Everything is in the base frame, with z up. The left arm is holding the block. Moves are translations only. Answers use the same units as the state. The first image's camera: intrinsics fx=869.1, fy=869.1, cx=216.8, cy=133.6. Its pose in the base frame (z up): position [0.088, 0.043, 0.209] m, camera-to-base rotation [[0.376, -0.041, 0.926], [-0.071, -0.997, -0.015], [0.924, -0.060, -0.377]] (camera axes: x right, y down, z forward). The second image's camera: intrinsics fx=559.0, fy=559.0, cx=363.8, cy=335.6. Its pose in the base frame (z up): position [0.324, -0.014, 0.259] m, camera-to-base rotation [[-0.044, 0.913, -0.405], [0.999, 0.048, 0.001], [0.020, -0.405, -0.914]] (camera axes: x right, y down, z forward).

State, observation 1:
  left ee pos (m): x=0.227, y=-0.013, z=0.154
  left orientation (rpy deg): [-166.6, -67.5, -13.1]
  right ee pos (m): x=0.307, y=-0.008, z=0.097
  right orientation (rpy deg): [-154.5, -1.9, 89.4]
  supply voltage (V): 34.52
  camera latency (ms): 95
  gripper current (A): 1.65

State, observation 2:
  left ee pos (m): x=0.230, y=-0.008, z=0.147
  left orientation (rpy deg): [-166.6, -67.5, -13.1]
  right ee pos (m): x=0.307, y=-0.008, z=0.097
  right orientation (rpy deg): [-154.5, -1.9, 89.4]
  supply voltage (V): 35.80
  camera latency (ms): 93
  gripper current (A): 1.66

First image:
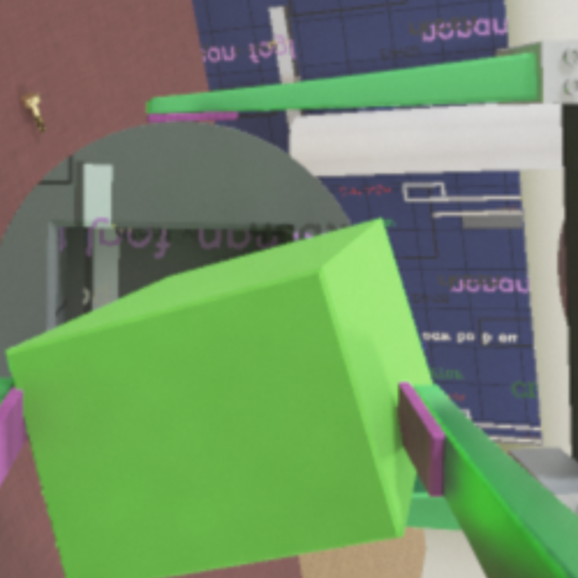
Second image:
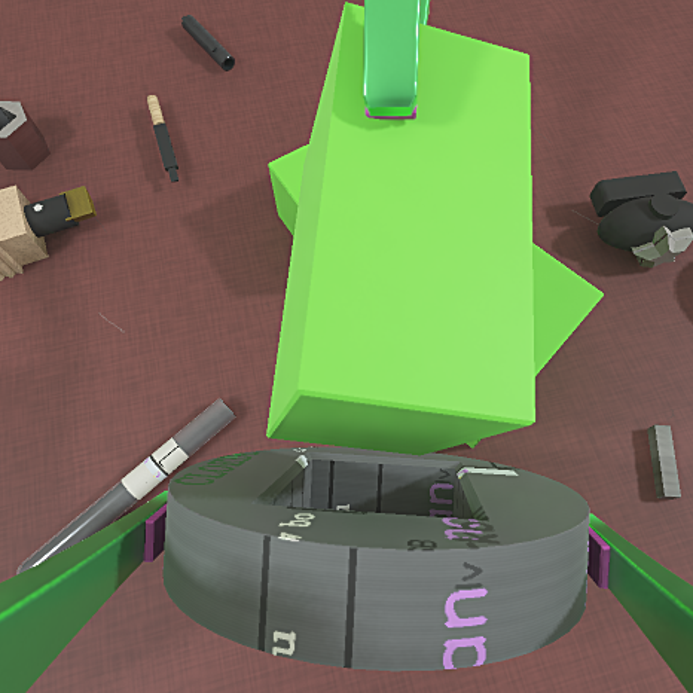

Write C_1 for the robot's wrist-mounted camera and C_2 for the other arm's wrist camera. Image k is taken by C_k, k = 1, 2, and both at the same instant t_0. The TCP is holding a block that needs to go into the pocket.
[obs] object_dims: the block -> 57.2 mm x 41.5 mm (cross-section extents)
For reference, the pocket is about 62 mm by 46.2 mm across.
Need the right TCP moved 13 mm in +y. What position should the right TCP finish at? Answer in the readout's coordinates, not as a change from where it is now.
x=0.307, y=0.005, z=0.097
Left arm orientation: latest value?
[-166.6, -67.5, -13.1]
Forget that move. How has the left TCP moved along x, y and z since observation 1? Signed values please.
x=0.003, y=0.005, z=-0.007
